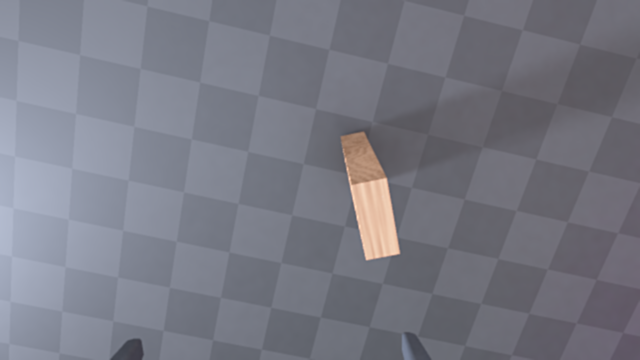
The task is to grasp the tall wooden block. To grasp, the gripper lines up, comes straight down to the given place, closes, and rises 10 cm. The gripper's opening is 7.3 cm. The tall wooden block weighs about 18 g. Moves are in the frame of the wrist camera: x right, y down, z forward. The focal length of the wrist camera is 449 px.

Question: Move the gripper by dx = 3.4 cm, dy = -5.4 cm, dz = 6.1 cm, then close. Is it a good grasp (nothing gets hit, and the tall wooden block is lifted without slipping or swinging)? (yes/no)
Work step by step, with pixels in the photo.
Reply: Open fingertips: (282, 163) and (457, 159)
Their height above the table: 4.8 cm
Way in: clear.
The fingers overlap it by 3.5 cm from their tips.
Width at the pads: 1.3 cm
Once gripped, the pads press on it head-on.
Weight: about 18 g
Center of mass: (364, 184), 1.3 cm horizontally from the middle of where it's gripped
The pads can hold that.
Answer: yes

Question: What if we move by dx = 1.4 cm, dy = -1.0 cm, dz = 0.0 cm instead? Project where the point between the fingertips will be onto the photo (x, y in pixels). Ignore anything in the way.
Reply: (322, 309)

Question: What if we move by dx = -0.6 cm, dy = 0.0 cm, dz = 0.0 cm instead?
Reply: (249, 344)

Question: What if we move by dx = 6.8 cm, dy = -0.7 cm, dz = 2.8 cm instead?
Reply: (477, 294)
